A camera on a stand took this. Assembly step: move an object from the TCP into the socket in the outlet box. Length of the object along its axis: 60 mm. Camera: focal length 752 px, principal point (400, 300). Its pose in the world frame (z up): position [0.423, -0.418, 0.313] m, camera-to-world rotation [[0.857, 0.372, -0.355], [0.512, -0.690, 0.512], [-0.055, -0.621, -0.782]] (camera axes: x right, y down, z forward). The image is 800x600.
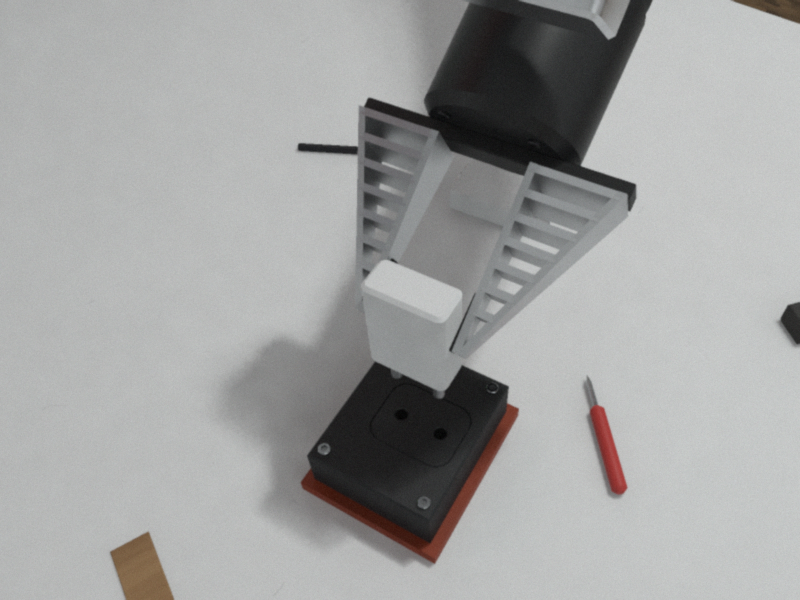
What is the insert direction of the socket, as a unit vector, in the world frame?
[0.00, 0.00, -1.00]

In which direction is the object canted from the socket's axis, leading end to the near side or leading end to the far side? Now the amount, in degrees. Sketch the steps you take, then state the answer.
Leading end at (417, 384)
50 mm back along its center line: (412, 306)
If it were straight, that would be at (412, 306)
The difference has a component of 0.2 px to the far side
At about 2.31 px/mm, that's 0.2 / 2.31 = 0.1 mm
Its upper end leans asin(0.1 / 50) = 0° that way
Answer: 0 degrees

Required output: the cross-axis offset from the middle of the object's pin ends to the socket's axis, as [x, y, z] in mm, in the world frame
[0.0, 0.0, 0.0]

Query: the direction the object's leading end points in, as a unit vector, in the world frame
[0.00, 0.00, -1.00]
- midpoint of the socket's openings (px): (420, 423)
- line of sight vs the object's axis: 32 degrees
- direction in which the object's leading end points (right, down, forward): [0.06, 0.62, 0.78]

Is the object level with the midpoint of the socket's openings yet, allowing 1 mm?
no
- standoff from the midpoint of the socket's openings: 31.3 mm
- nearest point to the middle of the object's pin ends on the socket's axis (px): (417, 384)
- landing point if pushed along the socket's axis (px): (420, 423)
